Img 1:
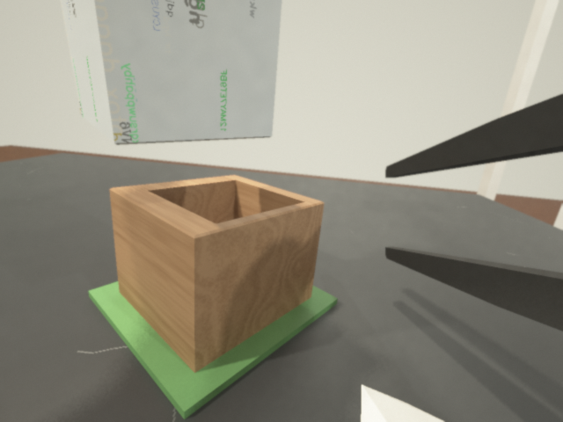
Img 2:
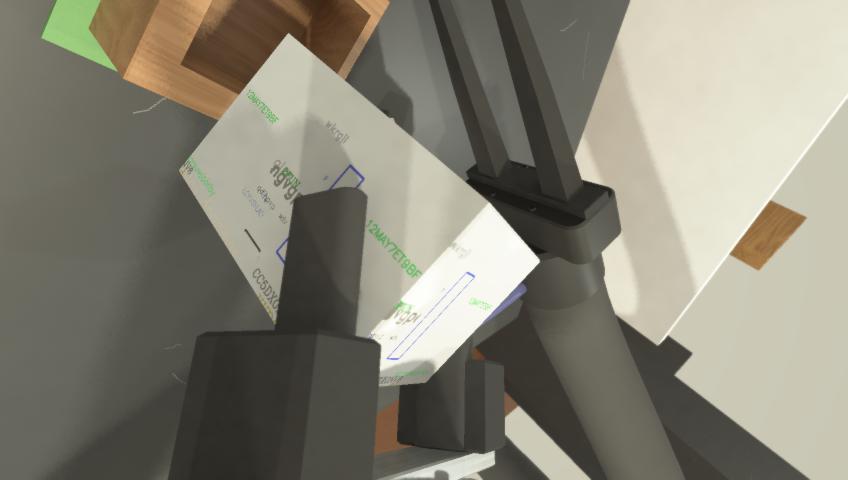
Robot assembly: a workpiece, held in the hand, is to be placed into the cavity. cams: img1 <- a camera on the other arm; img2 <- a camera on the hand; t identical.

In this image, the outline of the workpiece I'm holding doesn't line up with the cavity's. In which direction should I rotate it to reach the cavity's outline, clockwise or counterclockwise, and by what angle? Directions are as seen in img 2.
Counterclockwise, 8°.
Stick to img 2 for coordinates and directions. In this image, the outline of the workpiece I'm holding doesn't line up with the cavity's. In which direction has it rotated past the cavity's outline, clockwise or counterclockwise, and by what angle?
Clockwise, 8°.
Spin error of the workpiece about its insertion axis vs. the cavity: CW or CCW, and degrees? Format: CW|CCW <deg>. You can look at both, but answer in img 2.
CW 8
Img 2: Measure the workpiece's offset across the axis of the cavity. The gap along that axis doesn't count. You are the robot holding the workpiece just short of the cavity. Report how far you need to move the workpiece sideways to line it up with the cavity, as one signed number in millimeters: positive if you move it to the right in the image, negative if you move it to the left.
+17.8 mm
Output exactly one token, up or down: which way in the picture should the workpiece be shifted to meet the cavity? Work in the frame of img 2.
up
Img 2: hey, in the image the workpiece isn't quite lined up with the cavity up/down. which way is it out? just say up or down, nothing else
down
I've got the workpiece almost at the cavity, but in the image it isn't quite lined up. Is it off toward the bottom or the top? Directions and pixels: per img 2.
bottom
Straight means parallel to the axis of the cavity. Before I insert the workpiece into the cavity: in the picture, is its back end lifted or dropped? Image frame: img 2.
Dropped
